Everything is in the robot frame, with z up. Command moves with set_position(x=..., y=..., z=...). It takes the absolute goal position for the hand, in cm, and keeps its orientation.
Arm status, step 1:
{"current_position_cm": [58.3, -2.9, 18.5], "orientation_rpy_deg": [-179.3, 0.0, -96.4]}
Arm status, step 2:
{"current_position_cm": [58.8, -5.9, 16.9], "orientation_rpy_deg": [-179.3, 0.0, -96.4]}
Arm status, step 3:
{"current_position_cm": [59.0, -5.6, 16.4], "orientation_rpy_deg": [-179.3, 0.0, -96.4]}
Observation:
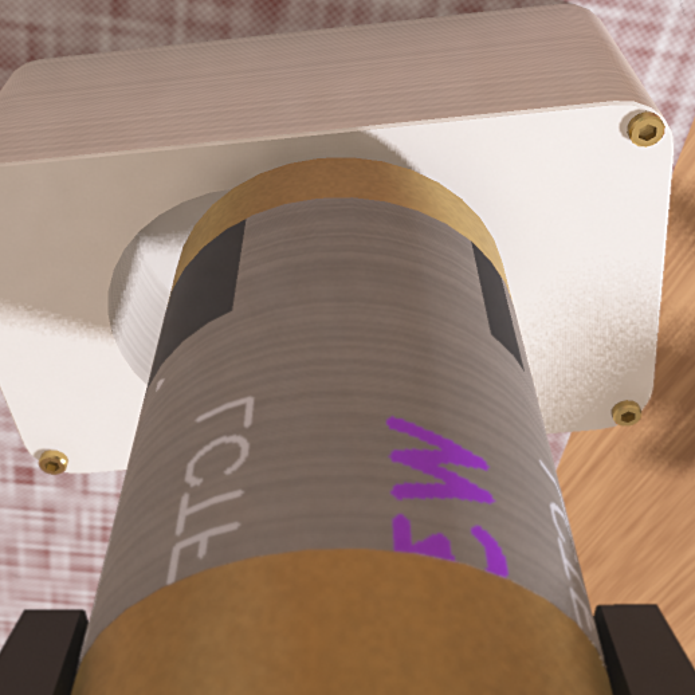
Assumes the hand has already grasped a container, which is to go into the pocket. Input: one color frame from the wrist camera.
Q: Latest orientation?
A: [-179.3, 0.0, -96.4]
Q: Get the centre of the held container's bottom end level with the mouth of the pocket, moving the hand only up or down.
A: set_position(x=59.0, y=-5.6, z=15.6)
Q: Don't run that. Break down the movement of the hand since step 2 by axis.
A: [0.2, 0.3, -0.5]
